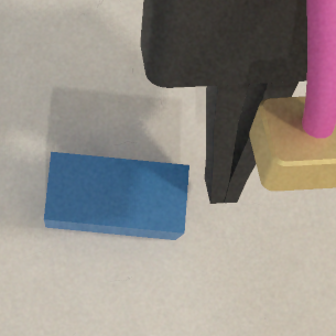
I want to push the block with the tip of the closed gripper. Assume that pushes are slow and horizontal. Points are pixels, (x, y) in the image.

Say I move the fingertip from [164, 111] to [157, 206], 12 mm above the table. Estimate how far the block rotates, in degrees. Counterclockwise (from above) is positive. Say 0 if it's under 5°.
-33
